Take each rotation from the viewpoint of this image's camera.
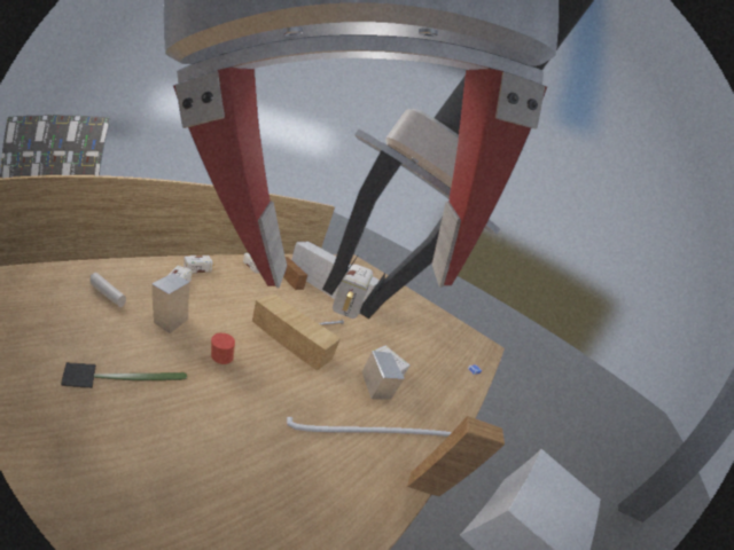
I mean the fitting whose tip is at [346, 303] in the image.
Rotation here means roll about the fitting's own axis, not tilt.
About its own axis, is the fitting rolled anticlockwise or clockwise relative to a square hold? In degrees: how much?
14° anticlockwise
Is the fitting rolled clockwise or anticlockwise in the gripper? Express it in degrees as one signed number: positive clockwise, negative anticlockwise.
-14
